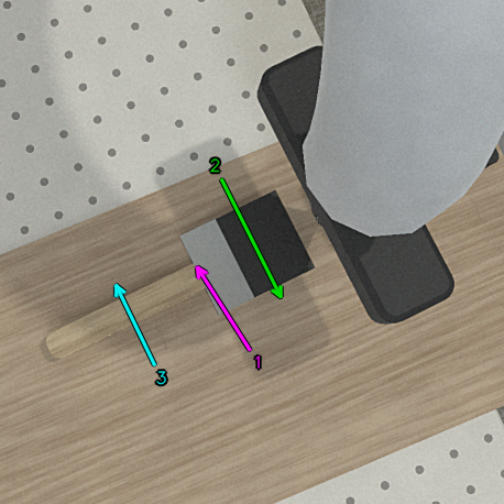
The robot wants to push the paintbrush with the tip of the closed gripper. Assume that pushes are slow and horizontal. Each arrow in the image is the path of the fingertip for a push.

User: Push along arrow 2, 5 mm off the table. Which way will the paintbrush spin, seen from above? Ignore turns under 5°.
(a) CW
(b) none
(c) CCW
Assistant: a
